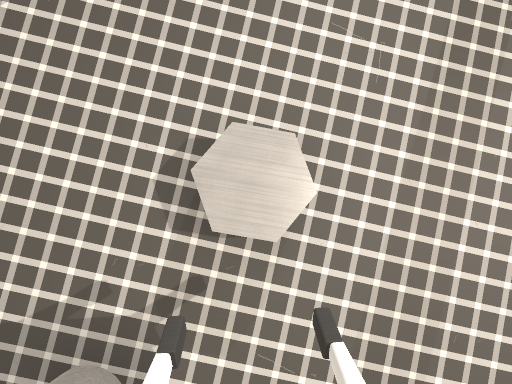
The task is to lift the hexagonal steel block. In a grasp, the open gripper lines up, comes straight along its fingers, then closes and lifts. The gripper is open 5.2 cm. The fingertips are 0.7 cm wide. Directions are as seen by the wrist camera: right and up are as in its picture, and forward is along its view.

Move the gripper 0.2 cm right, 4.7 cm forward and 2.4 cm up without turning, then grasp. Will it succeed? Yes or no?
No

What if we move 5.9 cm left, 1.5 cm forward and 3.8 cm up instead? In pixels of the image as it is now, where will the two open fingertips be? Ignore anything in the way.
(68, 224) and (181, 219)

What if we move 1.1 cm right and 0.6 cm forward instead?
(214, 316) and (334, 309)

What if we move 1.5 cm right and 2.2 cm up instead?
(222, 269) and (348, 263)

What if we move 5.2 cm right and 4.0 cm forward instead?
(298, 286) and (388, 281)

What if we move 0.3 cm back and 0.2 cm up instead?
(183, 322) and (314, 314)

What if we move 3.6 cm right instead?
(275, 323) and (400, 315)

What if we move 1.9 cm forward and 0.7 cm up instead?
(197, 287) and (303, 282)

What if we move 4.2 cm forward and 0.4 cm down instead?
(206, 292) and (296, 287)
